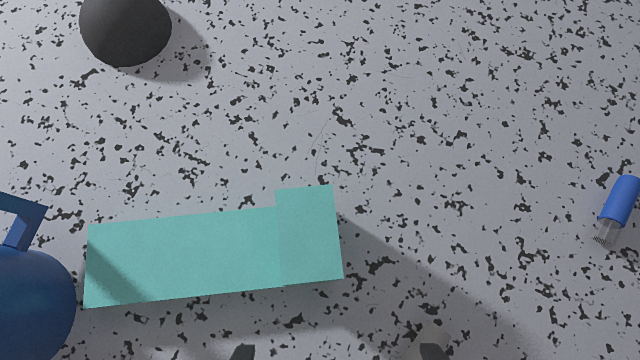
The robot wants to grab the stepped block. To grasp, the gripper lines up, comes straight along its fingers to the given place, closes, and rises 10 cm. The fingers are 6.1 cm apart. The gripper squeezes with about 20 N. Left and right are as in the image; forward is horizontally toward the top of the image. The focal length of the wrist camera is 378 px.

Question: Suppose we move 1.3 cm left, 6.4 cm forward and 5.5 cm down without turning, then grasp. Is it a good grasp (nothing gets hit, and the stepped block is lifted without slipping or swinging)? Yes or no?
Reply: Yes

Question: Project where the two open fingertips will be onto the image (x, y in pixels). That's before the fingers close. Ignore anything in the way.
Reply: (250, 208) and (360, 208)

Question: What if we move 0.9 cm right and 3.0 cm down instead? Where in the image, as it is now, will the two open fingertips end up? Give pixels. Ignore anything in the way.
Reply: (284, 338) and (420, 337)

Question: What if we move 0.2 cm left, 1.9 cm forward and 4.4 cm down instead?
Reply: (266, 292) and (389, 291)
